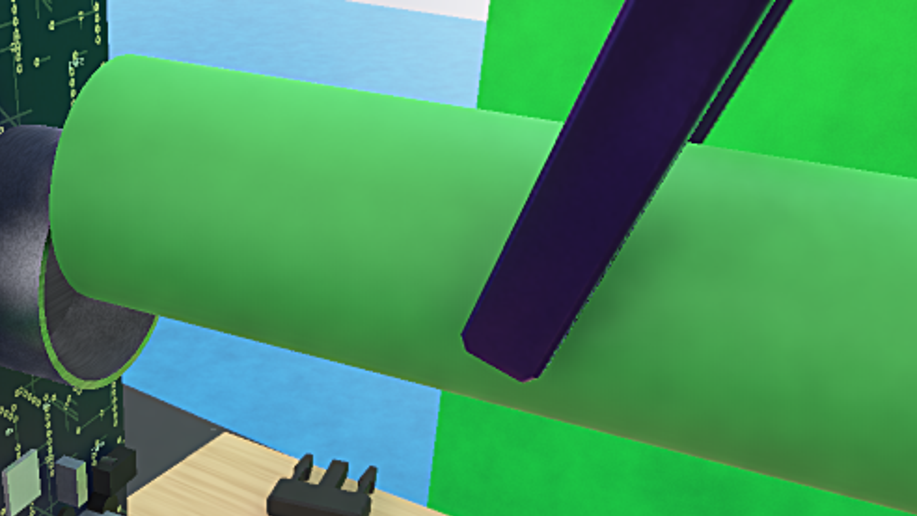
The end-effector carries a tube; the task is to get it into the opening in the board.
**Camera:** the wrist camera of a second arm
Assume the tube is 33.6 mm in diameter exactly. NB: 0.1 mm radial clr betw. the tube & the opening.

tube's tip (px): (117, 180)
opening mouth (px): (112, 268)
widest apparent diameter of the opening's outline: 235 px
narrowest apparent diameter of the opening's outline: 121 px

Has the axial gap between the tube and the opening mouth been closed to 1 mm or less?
yes
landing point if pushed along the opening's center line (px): (113, 179)

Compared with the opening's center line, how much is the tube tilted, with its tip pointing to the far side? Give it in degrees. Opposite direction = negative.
-2

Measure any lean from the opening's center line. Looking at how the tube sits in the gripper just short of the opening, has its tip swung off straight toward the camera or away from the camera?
Its tip has swung 2° toward the camera.

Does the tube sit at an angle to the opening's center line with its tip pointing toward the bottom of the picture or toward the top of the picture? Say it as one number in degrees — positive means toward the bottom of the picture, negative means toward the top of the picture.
-1

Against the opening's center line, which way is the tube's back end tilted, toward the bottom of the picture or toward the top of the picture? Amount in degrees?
down, 1°

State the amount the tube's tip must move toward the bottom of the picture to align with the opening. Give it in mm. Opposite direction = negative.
12.2

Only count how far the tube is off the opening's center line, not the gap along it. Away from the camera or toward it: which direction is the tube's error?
Toward the camera.

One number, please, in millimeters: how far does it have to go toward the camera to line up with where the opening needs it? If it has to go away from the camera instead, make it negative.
-4.2 mm
